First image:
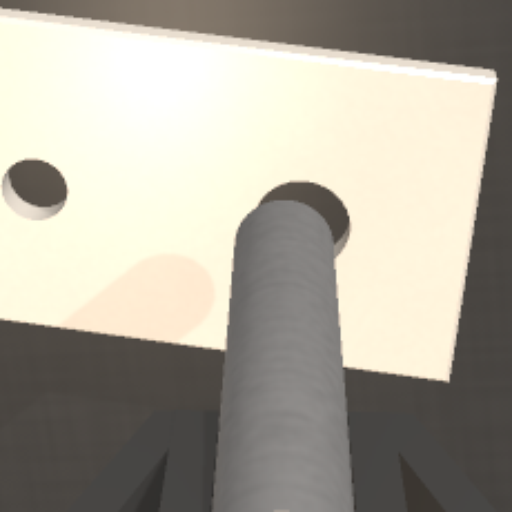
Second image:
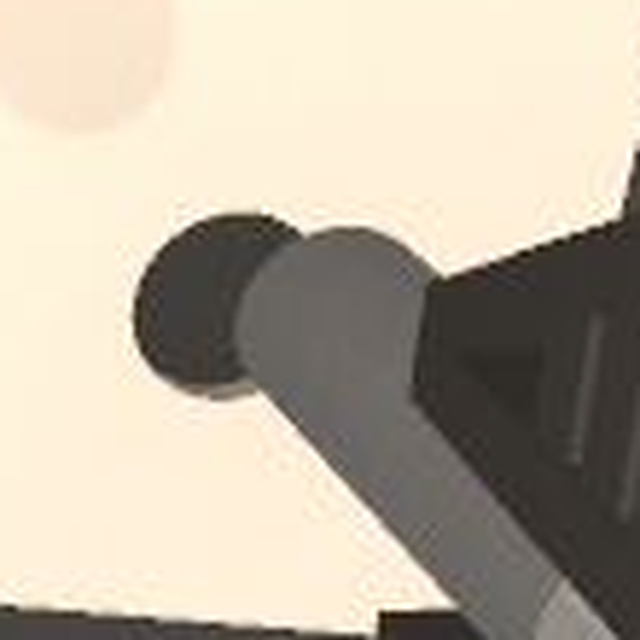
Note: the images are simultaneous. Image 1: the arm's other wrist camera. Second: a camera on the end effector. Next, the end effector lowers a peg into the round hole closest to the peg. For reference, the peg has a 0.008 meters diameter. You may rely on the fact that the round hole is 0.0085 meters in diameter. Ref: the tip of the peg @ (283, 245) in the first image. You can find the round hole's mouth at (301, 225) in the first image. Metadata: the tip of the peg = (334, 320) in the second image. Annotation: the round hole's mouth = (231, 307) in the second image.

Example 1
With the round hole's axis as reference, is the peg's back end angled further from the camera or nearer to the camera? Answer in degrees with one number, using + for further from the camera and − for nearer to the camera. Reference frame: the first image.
-1

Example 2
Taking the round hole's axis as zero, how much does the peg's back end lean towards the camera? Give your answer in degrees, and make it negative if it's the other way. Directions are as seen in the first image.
1

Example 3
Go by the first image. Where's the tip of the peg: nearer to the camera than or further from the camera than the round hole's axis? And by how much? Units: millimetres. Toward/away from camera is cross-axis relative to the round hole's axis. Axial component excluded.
Nearer, 2 mm

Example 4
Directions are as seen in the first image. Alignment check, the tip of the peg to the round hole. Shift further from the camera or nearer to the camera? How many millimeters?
Further, 2 mm

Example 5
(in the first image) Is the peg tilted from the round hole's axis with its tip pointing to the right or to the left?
Left
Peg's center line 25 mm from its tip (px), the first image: (283, 477)
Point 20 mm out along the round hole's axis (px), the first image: (290, 381)
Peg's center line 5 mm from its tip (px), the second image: (375, 359)
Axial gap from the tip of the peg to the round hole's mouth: 7 mm
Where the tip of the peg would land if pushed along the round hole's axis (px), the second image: (286, 280)
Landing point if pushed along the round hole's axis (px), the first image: (288, 201)
